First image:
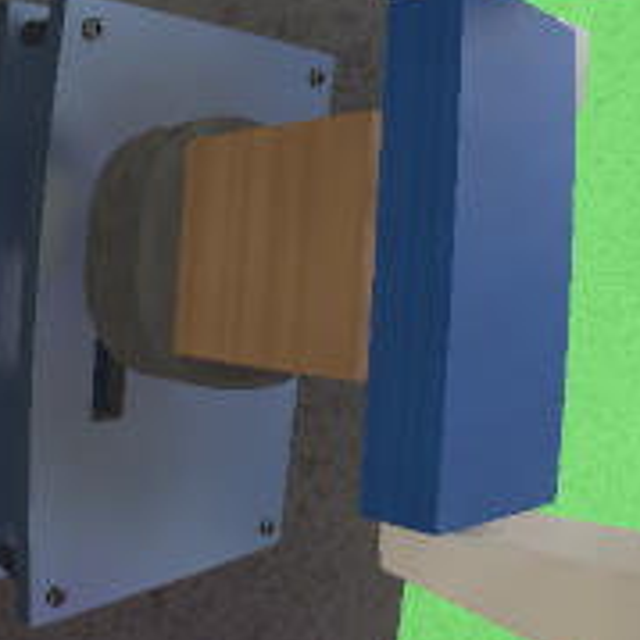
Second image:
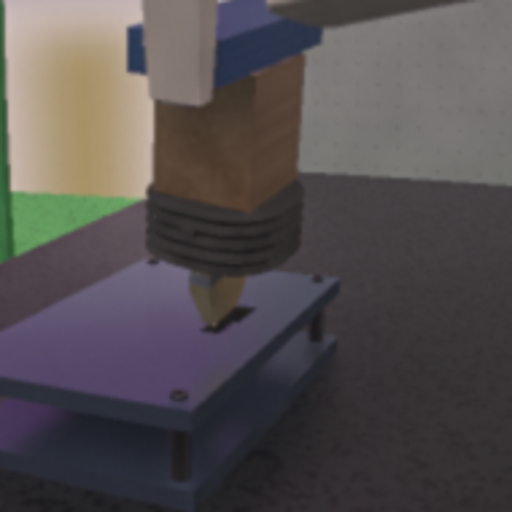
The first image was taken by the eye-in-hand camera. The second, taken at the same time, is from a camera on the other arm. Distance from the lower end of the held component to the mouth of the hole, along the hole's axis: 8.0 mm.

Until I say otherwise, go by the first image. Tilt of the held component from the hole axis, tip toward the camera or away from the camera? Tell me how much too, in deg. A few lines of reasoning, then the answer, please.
Tip at (121, 254)
50 mm back along its center line: (342, 254)
If it were straight, that would be at (369, 318)
The difference has a component of 38.8 px toward the camera
At about 4.96 px/mm, that's 38.8 / 4.96 = 7.8 mm
Its rear end leans asin(7.8 / 50) = 9° that way, so its tip points away from the camera
So: away, 9 degrees
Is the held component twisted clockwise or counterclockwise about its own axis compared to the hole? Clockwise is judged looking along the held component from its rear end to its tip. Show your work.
Across its tip, its midline runs from (119, 294) to (124, 214)
Matched to the hole, that would run from (122, 294) to (122, 214)
So it's rolled about 5° clockwise
So: clockwise
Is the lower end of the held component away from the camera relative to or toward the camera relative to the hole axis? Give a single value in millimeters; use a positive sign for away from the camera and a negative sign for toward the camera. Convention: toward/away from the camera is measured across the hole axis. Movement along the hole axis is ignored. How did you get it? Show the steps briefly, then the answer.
The first image: tip at (121, 254), hole at (111, 352)
The second image: tip at (220, 313), hole at (229, 319)
Let g be the gap along the axis, d the offset away from the first image's camera, and s the offset downward in the first image
s ≈ -16.3 mm
In the first image it looks -4.3 mm out along the axis: 0.64 g + 0.77 d + 0.06 s = -4.3
In the second image it looks 1.5 mm out along the axis: 0.95 g + 0.2 d + 0.24 s = 1.5
Solving: g = 8.0 mm, d = -11.0 mm
So: -11.0
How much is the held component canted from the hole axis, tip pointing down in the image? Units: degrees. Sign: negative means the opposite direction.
7
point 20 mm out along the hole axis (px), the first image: (185, 382)
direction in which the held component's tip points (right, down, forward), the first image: [-0.72, 0.00, 0.70]
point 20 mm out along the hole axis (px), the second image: (229, 247)
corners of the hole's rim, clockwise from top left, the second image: (198, 331), (234, 304), (258, 307), (223, 334)
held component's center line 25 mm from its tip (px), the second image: (224, 220)
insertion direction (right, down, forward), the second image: [0.00, 0.96, 0.27]
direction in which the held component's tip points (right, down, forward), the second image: [-0.04, 0.89, 0.45]
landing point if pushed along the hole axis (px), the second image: (220, 343)
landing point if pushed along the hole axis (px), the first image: (93, 246)
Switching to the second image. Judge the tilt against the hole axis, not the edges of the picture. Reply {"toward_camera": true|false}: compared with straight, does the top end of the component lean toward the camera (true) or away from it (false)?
{"toward_camera": true}
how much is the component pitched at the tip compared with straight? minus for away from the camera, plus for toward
-11°
